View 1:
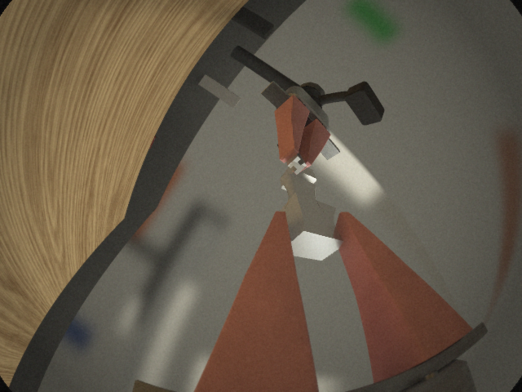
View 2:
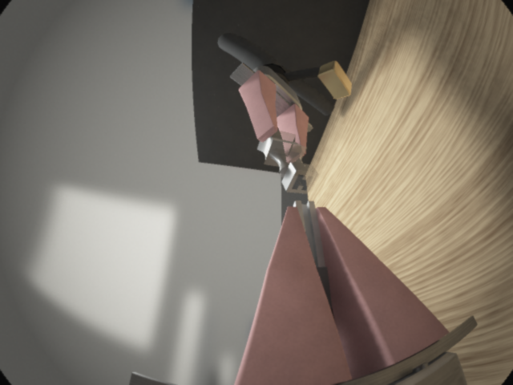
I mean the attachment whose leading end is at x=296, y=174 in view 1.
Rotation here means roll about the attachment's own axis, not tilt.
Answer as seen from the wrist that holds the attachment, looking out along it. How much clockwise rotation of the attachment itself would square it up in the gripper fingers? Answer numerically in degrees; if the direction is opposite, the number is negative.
-25
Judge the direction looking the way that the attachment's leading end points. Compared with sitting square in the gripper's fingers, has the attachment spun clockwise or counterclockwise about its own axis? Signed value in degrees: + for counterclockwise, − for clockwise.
-25
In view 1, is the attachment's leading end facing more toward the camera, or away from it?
away
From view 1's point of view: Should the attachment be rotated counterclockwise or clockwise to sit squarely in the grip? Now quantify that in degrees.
counterclockwise, 25 degrees
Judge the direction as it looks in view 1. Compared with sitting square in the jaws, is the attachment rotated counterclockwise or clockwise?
clockwise
